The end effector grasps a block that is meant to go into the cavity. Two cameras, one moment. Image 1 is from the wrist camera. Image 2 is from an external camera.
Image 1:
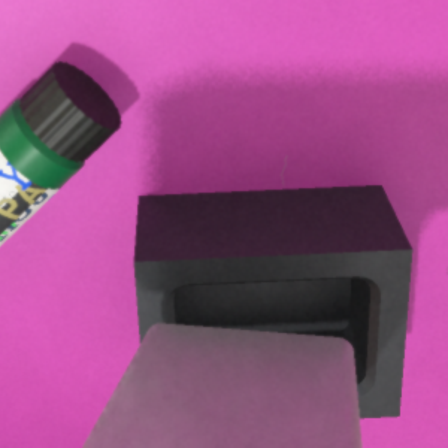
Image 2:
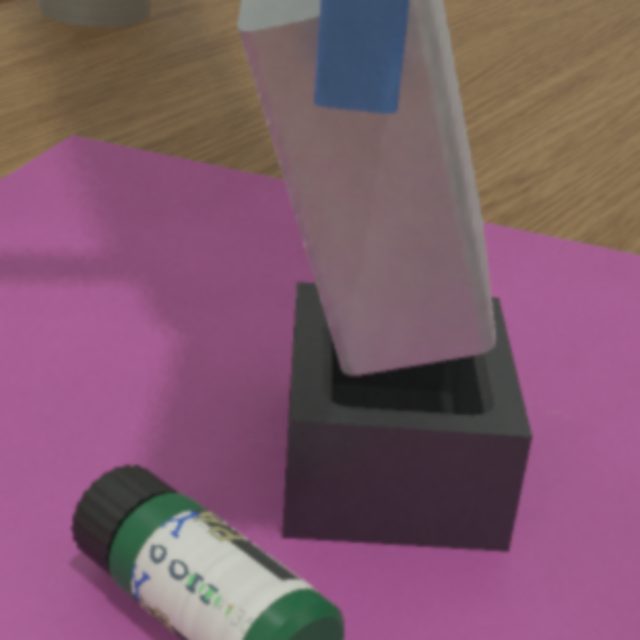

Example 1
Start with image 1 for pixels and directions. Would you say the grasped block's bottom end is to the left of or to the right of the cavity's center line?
Left
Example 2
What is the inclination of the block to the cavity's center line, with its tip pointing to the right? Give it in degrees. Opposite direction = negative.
8
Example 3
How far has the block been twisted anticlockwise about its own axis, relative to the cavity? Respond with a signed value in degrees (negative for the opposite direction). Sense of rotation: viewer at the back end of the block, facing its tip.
-2
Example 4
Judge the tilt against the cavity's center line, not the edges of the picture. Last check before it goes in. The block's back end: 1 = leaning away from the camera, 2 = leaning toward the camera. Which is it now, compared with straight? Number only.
2
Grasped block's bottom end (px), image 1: (246, 399)
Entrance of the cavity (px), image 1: (273, 343)
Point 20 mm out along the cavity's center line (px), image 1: (283, 403)
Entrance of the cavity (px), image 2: (404, 352)
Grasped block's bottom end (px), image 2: (415, 295)
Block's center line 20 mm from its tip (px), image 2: (397, 216)
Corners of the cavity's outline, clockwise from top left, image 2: (332, 300), (467, 310), (487, 411), (332, 401)
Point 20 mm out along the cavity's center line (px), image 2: (414, 272)
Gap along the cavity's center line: 18 mm
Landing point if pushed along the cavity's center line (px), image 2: (406, 370)
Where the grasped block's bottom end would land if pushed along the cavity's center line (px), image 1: (240, 344)
